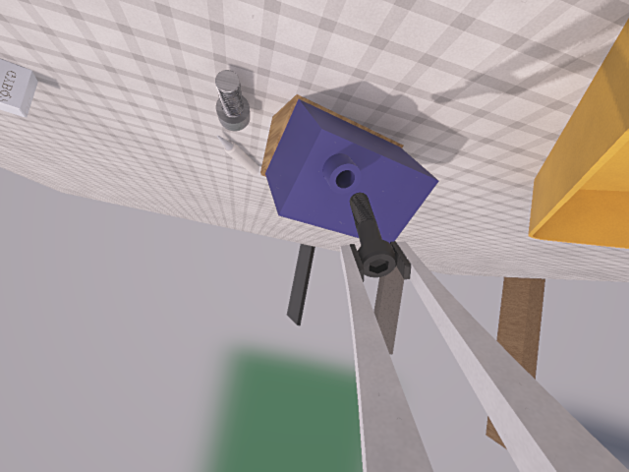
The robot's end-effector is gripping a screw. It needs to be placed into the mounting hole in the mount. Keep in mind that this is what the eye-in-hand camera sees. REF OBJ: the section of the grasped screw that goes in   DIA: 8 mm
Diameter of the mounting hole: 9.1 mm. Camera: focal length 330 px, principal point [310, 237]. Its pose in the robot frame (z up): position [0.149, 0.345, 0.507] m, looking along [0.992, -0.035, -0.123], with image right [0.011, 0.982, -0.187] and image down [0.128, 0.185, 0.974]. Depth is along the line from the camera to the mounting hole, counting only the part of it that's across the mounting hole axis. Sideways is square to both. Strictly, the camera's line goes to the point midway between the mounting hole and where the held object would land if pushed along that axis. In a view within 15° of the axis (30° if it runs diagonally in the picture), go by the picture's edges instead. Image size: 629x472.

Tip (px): [358, 200]
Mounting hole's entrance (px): [345, 179]
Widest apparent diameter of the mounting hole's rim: 21 px
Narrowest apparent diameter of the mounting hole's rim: 17 px
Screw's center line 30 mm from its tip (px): [373, 249]
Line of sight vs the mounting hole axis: 35°

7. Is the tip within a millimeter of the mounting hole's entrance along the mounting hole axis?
No
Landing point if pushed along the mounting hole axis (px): [345, 180]

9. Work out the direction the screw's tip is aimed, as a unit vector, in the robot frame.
[0.67, -0.20, -0.71]

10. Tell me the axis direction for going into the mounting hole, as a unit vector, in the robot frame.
[0.67, -0.38, -0.63]

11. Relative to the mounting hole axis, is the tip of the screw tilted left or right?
Right

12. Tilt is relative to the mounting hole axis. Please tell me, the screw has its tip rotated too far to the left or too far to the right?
Too far to the right.

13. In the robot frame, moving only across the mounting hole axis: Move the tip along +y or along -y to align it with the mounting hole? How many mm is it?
0 mm
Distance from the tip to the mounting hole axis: 1 mm
